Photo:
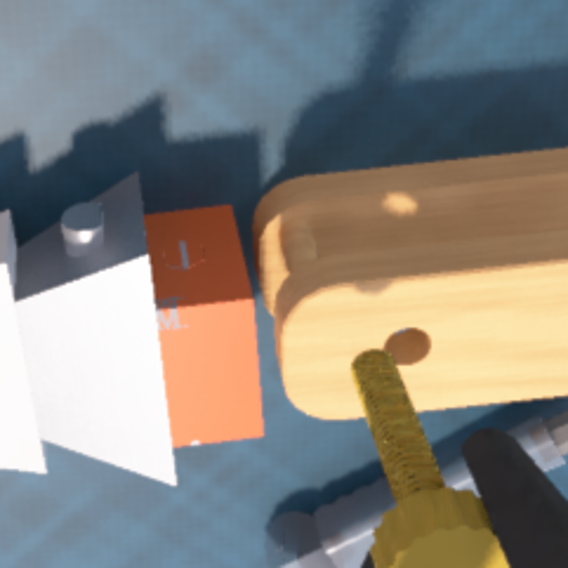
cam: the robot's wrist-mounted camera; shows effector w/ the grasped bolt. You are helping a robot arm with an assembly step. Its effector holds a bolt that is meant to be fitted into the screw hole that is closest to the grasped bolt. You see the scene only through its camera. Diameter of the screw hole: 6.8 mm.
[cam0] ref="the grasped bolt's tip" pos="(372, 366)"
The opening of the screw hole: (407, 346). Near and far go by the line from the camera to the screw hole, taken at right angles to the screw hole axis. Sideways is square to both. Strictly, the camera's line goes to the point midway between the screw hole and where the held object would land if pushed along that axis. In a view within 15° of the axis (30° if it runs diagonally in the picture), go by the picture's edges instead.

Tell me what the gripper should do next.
Tilt the bolt's rear end 4.2 degrees away from the camera, pivoting on its leading end. Move the bolt 5.3 mm right and 8.3 mm away from the camera. Then push it straight in.
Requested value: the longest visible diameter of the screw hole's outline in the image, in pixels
49
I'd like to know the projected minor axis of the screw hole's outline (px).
37
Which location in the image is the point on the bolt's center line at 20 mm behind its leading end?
(413, 475)
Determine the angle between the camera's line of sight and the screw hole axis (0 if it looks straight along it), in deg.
43.0
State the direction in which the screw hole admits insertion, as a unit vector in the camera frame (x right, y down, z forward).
[-0.05, -0.45, 0.89]
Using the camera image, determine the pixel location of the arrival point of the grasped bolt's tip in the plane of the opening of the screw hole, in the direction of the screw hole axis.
(354, 315)
